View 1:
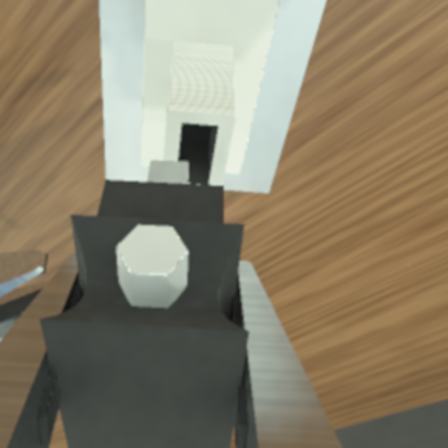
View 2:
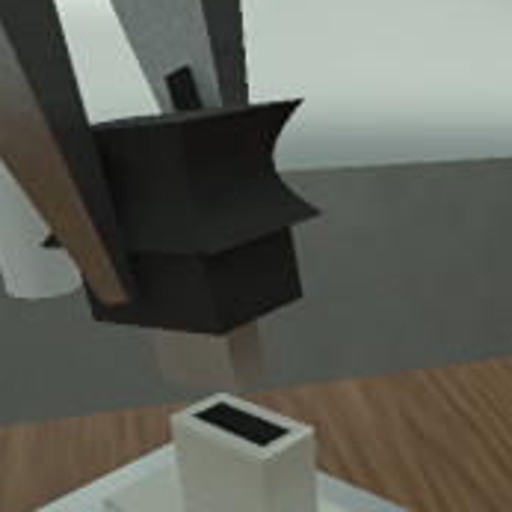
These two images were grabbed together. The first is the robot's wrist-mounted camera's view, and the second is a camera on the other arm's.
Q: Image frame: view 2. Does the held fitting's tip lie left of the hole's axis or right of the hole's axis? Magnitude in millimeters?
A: 5 mm left
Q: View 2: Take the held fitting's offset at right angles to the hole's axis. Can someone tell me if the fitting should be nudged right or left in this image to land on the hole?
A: It should be nudged right.
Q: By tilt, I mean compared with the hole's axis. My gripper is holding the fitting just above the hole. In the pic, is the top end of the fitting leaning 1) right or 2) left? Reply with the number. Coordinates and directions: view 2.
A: 2
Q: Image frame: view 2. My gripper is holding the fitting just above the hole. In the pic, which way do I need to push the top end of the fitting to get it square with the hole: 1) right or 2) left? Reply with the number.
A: 1
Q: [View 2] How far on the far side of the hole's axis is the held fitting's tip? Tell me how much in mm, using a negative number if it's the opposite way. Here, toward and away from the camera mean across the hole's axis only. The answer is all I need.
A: -4
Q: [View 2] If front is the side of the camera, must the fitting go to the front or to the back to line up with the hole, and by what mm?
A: To the back, 4 mm.
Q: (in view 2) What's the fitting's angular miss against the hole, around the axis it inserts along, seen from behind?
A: 3 degrees counterclockwise
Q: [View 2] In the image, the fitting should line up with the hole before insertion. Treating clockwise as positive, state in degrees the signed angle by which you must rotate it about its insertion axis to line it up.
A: +3°
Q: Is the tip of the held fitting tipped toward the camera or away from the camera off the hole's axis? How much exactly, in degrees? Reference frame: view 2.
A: 6° toward
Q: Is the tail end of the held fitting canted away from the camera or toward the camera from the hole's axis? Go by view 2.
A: away
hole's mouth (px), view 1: (195, 155)
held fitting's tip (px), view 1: (169, 195)
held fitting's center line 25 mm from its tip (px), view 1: (160, 278)
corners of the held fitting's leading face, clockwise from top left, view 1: (151, 159), (187, 161), (185, 226), (152, 225)
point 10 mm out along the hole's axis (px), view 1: (194, 185)
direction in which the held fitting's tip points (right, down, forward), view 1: [0.04, -0.60, 0.80]
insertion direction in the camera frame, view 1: [0.04, -0.71, 0.70]
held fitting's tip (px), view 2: (214, 379)
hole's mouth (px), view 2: (241, 423)
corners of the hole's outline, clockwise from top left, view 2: (191, 415), (221, 401), (292, 430), (263, 447)
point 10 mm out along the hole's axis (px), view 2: (236, 384)
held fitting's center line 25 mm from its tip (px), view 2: (187, 265)
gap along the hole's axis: 13 mm
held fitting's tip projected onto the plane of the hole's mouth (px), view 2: (221, 434)
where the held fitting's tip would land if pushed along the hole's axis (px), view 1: (172, 154)
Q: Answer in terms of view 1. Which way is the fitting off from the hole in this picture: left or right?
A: left
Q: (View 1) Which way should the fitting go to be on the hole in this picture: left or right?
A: right
